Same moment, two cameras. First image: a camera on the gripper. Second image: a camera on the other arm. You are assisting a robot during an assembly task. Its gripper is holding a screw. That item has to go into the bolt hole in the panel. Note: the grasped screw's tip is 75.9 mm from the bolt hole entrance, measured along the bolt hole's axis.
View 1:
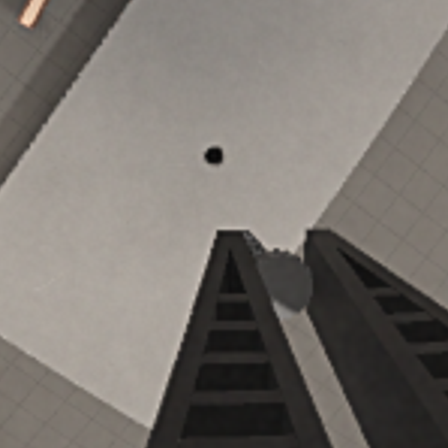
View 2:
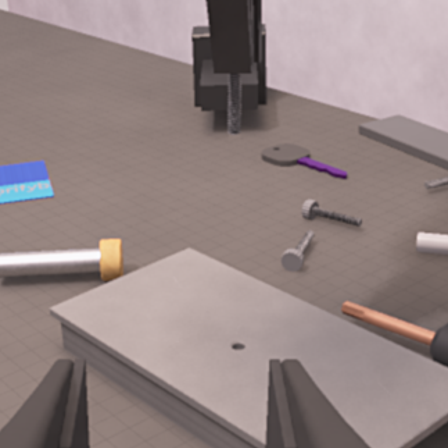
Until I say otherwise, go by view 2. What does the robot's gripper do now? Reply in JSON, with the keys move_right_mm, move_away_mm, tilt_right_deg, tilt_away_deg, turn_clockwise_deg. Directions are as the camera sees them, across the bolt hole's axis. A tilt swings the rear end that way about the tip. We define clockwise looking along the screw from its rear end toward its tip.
{"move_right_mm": -0.3, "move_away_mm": -3.5, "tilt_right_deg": -2, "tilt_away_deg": 3, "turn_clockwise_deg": 0}
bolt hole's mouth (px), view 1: [214, 156]
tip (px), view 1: [243, 240]
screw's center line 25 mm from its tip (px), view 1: [274, 280]
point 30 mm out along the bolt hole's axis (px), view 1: [229, 181]
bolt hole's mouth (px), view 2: [238, 345]
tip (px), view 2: [234, 132]
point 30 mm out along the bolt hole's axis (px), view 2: [236, 268]
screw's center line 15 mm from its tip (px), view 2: [234, 86]
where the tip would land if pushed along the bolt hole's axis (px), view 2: [239, 340]
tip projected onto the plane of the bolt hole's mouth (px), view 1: [200, 158]
